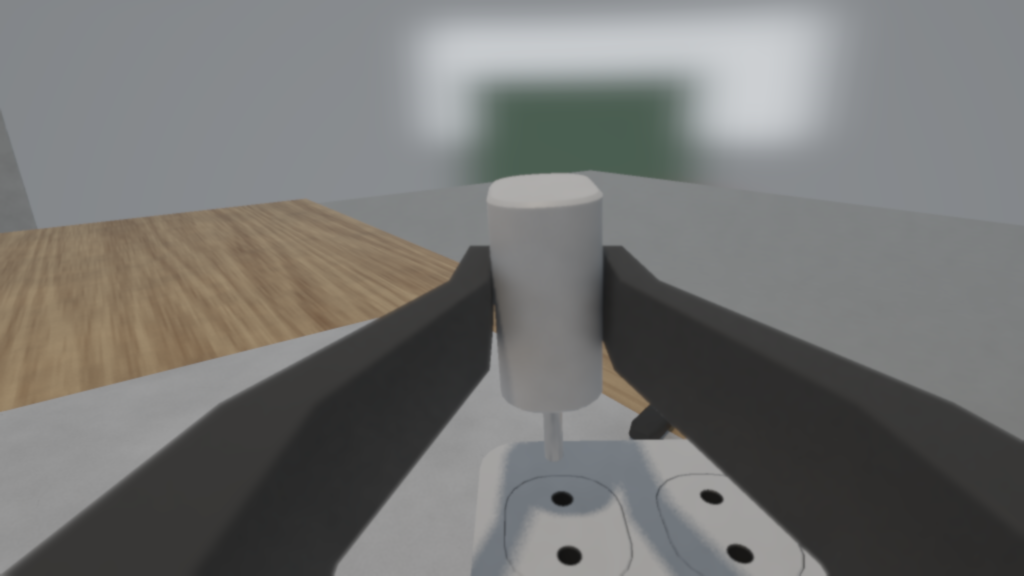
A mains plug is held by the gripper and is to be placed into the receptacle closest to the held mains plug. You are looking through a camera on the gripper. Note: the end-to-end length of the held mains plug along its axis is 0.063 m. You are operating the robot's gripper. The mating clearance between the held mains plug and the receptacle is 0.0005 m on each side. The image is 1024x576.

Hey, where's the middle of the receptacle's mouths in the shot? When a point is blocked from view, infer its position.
(565, 525)
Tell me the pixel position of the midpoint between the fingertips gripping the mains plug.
(545, 284)
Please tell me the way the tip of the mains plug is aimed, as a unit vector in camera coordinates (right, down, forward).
[0.06, 0.94, 0.35]
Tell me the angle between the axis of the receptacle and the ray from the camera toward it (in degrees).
47°
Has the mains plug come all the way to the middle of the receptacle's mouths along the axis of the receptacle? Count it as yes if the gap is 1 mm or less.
no
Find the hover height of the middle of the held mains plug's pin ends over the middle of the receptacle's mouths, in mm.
20.4 mm
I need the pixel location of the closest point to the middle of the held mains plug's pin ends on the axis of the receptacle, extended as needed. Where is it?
(567, 456)
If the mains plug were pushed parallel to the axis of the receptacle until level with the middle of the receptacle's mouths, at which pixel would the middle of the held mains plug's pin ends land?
(550, 499)
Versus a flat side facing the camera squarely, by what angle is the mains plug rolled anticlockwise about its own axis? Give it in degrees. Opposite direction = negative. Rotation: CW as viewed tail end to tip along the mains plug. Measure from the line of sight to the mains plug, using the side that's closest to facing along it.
3
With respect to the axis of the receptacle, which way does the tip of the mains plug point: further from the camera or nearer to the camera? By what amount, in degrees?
further, 1°
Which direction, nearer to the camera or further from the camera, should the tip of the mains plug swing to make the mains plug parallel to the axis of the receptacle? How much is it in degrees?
nearer, 1°
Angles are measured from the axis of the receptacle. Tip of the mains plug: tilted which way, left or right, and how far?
2° to the right
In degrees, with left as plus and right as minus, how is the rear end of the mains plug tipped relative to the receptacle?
+2°
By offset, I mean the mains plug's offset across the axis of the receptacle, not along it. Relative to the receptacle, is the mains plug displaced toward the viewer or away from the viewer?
Away from the viewer
